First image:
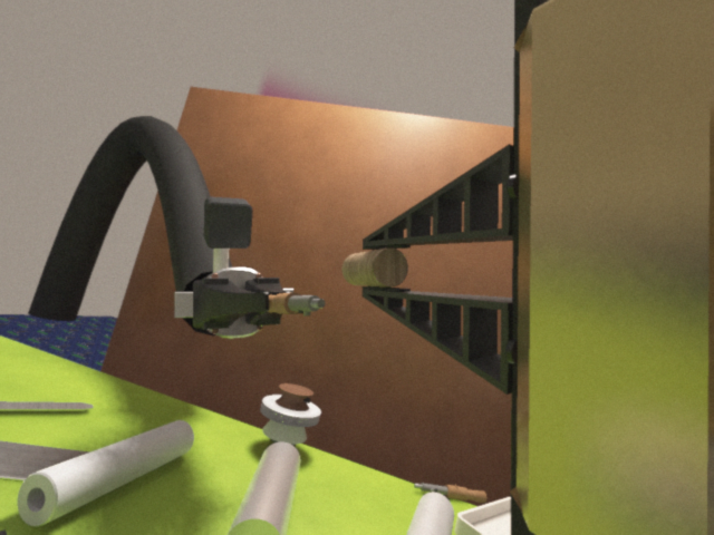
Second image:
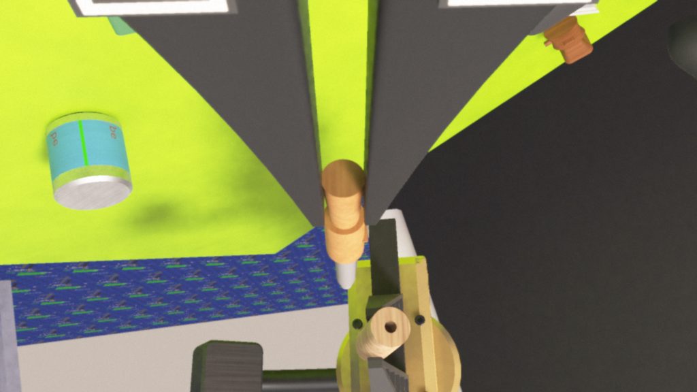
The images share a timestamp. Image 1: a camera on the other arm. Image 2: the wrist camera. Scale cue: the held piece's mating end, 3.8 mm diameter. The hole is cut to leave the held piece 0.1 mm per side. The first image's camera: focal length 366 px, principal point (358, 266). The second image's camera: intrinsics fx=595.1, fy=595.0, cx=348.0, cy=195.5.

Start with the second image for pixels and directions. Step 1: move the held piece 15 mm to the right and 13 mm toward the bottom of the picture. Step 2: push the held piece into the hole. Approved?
Not yet. Swing the held piece's back end 9 deg to the right and 3 deg toward the bottom of the picture, pivoting on its tip. Then make that move, and guide it straight in.
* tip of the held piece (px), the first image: (321, 303)
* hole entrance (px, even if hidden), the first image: (357, 269)
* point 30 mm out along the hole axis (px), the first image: (336, 270)
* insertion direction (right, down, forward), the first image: [0.35, -0.03, -0.94]
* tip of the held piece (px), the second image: (346, 284)
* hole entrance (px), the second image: (390, 326)
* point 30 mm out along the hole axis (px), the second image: (413, 304)
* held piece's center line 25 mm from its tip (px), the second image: (345, 255)
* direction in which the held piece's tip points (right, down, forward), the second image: [0.01, 0.46, 0.89]
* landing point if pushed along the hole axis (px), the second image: (345, 285)
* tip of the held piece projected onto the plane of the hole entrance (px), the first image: (322, 303)
